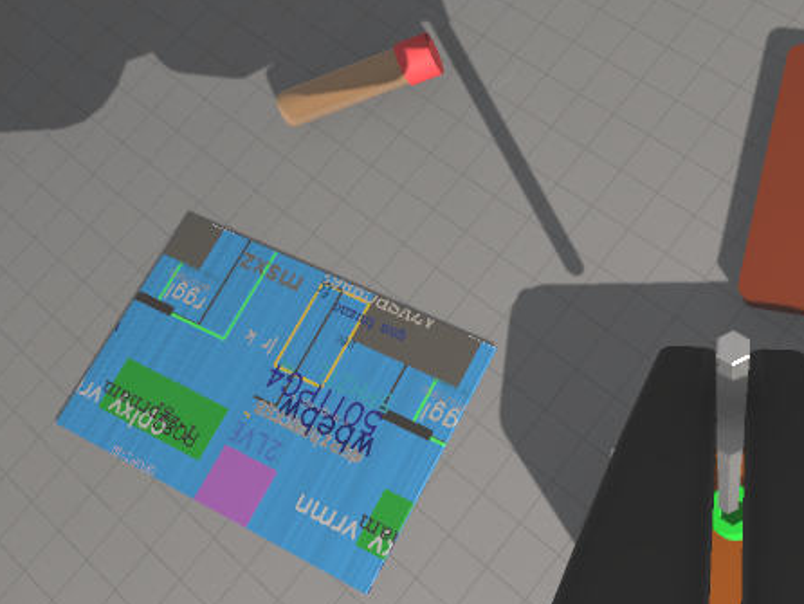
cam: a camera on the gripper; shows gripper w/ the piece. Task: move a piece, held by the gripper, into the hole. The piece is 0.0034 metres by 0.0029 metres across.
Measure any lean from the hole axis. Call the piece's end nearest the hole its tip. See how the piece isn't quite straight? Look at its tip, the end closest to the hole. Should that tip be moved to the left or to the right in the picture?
Right
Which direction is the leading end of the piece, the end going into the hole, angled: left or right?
left
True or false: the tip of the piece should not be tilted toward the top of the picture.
False
